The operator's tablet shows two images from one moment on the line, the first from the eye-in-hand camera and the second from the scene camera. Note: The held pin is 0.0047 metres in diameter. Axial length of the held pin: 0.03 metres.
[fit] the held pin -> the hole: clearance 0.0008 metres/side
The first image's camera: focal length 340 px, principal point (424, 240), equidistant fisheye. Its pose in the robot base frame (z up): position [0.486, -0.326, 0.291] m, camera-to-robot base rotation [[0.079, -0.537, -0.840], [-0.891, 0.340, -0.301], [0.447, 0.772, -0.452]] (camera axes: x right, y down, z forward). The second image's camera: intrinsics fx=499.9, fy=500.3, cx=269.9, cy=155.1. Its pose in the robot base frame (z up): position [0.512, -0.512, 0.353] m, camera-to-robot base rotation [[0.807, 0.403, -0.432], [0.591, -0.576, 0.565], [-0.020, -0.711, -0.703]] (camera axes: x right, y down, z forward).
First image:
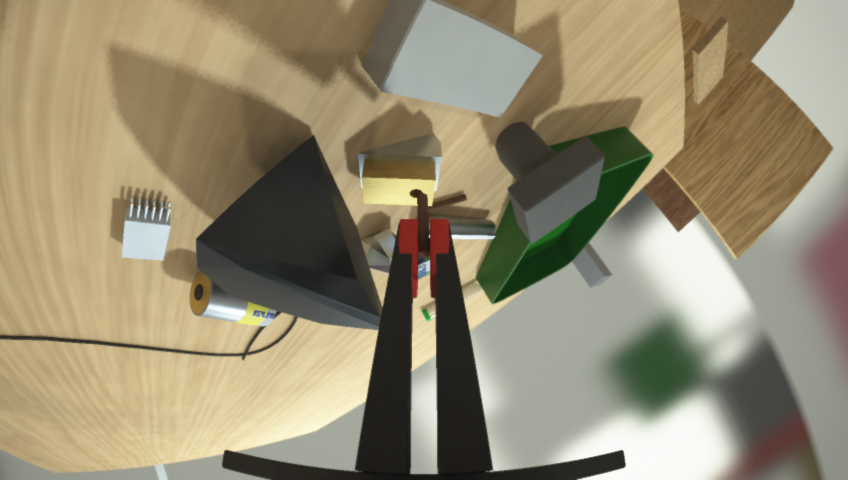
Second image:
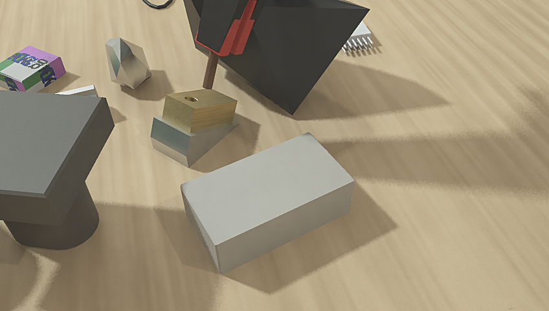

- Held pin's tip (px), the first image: (422, 196)
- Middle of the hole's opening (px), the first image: (416, 193)
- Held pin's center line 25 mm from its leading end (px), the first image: (424, 244)
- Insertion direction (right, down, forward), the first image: [-0.01, -0.84, 0.54]
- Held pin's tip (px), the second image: (207, 87)
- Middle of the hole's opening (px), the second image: (191, 99)
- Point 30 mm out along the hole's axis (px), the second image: (202, 39)
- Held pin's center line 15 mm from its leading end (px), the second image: (213, 57)
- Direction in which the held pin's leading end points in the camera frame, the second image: [-0.25, 0.88, 0.41]
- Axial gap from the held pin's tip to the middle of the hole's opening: 9.9 mm
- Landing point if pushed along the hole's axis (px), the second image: (203, 106)
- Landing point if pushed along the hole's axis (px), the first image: (422, 180)
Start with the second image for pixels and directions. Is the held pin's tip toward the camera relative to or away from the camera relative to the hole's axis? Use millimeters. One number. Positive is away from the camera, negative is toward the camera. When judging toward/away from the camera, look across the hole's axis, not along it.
-7.7
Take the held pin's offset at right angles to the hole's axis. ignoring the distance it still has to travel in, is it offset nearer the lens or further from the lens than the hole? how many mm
nearer the lens, 7.7 mm
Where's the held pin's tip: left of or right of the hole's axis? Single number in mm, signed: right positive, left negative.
+6.4
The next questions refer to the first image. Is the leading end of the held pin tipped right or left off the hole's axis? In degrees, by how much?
Left, 1 deg
